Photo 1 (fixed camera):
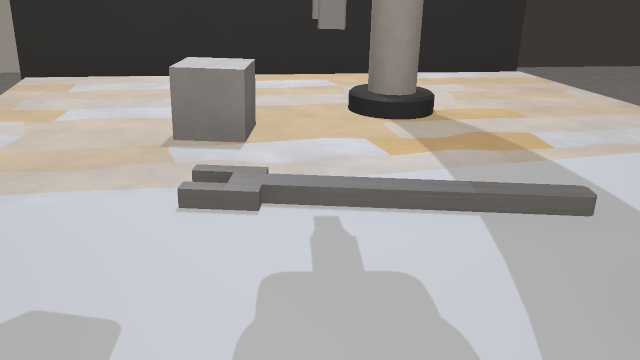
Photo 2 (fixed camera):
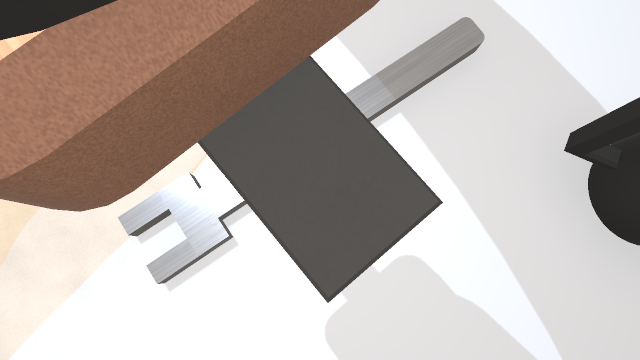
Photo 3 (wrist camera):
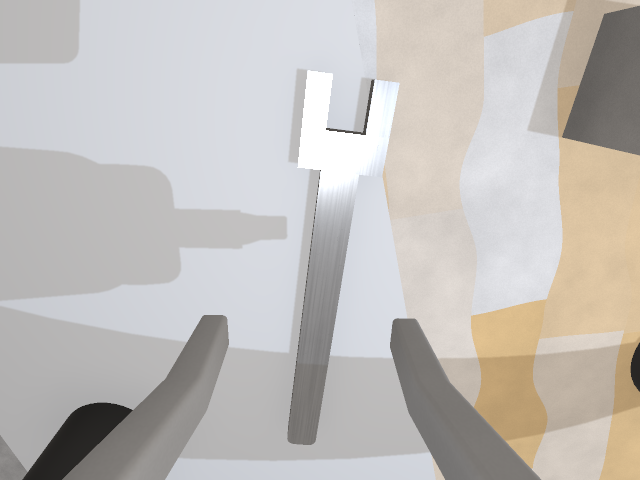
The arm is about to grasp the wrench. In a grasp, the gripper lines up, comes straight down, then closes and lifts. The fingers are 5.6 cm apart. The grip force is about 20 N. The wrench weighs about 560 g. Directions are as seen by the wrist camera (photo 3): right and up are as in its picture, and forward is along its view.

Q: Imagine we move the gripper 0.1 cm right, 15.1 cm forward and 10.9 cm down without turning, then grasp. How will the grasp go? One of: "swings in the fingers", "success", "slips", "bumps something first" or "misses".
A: swings in the fingers

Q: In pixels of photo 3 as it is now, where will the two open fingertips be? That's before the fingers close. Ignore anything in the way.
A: (277, 431) and (354, 432)

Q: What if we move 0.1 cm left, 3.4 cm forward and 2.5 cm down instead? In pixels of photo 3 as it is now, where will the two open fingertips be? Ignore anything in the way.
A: (245, 371) and (375, 373)

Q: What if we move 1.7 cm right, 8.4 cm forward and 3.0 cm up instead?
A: (294, 242) and (394, 244)

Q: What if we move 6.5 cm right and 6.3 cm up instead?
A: (418, 146) and (579, 150)

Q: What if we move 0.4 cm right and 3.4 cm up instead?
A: (240, 231) and (403, 235)

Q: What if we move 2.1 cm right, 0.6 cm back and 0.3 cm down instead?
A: (289, 345) and (459, 348)

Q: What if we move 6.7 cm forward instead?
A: (258, 300) and (367, 302)
